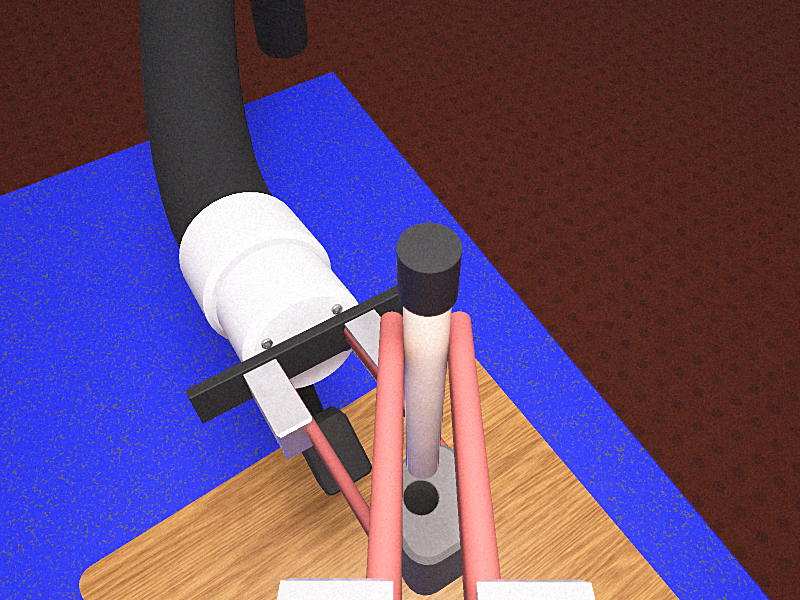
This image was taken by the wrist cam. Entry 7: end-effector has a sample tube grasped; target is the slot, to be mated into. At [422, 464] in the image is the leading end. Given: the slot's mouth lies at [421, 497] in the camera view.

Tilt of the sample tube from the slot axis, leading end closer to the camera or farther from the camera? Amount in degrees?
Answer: 0°
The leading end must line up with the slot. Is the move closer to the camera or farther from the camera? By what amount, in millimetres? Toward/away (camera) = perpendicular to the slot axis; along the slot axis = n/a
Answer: farther, 0.9 mm
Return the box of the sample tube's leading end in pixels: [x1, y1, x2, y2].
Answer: [407, 450, 436, 478]
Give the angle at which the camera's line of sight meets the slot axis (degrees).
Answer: 19°
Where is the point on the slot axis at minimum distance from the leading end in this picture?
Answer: [422, 461]
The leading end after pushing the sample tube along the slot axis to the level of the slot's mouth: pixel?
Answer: [421, 499]
